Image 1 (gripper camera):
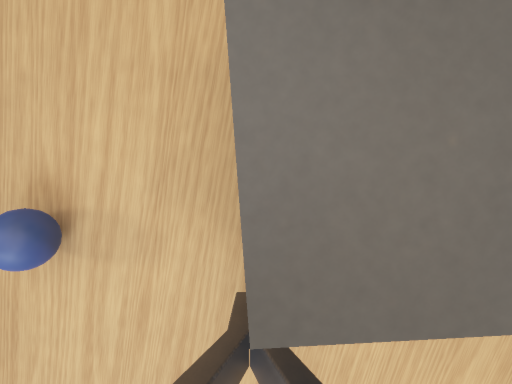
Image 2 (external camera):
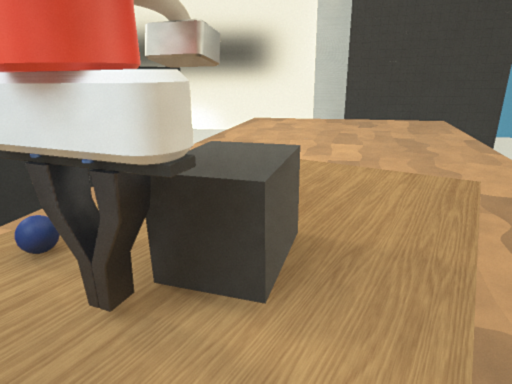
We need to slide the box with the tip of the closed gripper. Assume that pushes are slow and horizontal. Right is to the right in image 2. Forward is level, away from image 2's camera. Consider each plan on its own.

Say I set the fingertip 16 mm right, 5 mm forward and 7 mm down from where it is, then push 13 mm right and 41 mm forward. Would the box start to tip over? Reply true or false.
false

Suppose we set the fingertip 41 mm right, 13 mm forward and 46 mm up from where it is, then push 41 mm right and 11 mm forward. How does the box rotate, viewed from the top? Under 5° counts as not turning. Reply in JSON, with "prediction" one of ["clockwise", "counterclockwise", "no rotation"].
{"prediction": "counterclockwise"}

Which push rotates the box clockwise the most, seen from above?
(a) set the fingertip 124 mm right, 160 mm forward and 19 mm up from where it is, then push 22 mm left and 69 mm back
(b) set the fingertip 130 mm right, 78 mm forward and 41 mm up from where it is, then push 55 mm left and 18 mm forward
(a)
